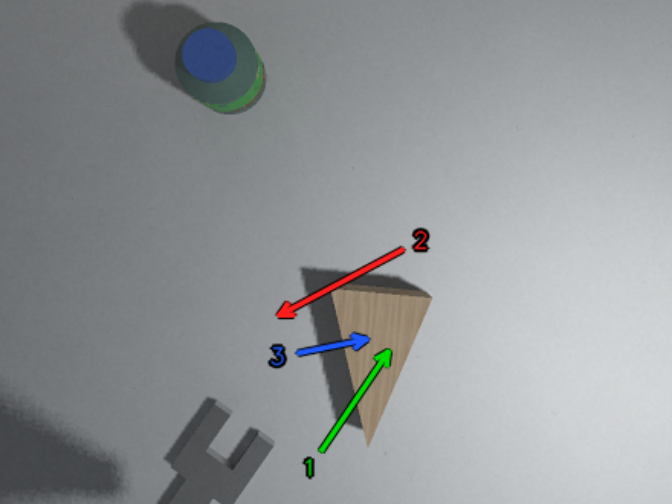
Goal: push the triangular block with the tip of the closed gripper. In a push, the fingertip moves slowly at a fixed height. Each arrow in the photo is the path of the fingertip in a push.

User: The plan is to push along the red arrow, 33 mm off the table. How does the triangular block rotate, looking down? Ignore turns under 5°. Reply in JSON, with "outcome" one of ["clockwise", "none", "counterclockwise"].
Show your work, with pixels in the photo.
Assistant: The push goes from (402, 249) to (279, 315).
In the photo, it goes mostly left.
The center of mass is at (375, 339).
The push's line passes above the center of mass.
Pushing left, above the center of mass, turns it counterclockwise.
Answer: {"outcome": "counterclockwise"}
